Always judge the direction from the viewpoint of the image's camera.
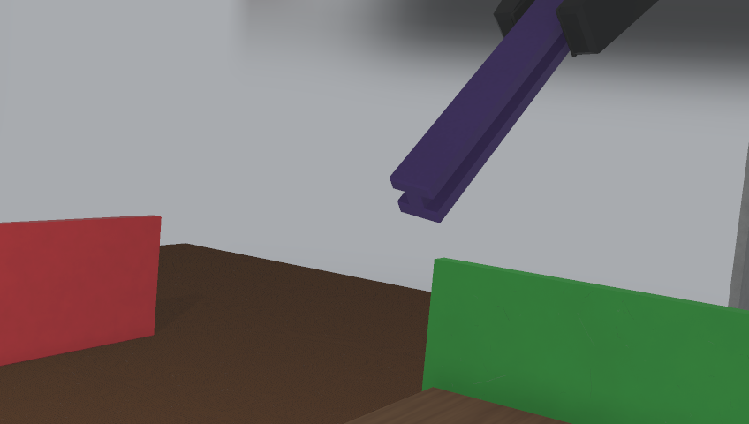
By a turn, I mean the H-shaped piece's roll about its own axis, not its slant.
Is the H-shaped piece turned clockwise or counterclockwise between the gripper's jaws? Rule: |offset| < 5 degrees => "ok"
clockwise
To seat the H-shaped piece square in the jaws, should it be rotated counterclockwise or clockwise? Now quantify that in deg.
counterclockwise, 14 degrees
